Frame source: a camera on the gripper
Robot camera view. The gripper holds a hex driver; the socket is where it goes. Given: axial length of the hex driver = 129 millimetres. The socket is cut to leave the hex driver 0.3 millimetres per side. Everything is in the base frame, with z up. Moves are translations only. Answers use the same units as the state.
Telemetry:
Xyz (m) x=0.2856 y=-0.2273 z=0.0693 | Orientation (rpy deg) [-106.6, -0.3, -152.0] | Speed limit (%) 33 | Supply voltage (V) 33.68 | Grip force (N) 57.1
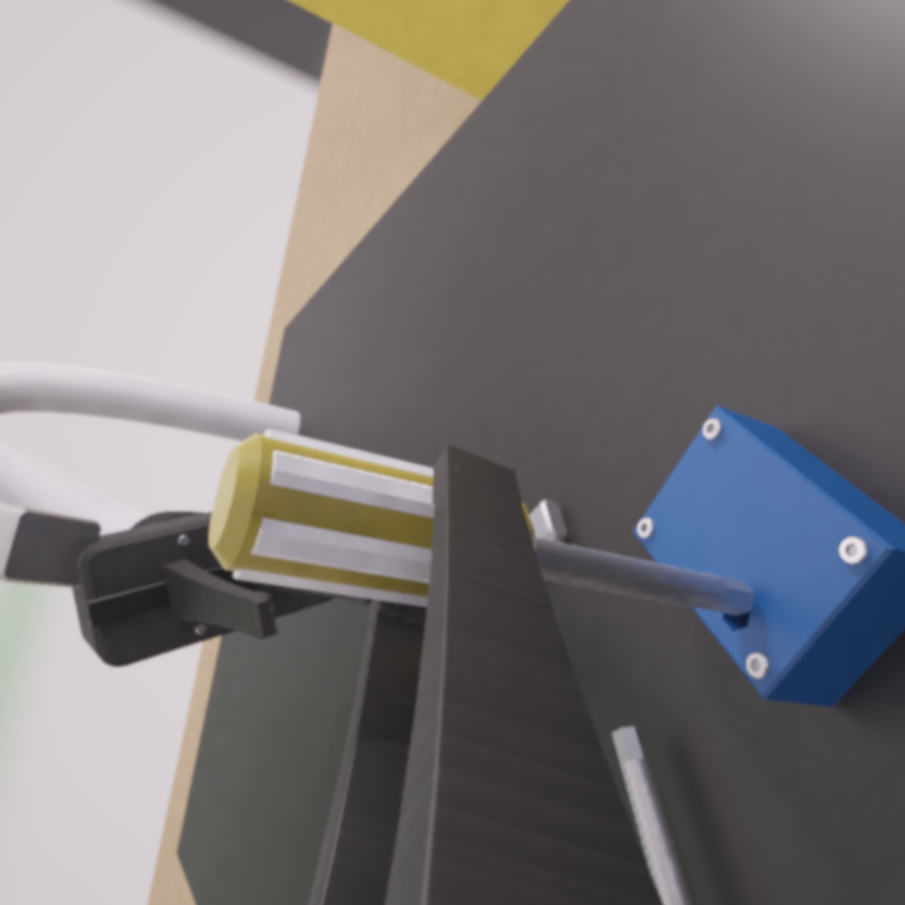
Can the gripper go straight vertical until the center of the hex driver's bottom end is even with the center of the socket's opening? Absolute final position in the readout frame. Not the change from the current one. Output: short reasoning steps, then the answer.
Now at x=0.2856 y=-0.2273 z=0.0693
Move by x=0.0000 y=0.0000 z=-0.0025
x: 0.2856 + 0.0000 = 0.2856
y: -0.2273 + 0.0000 = -0.2273
z: 0.0693 - 0.0025 = 0.0668
So: x=0.2856 y=-0.2273 z=0.0668
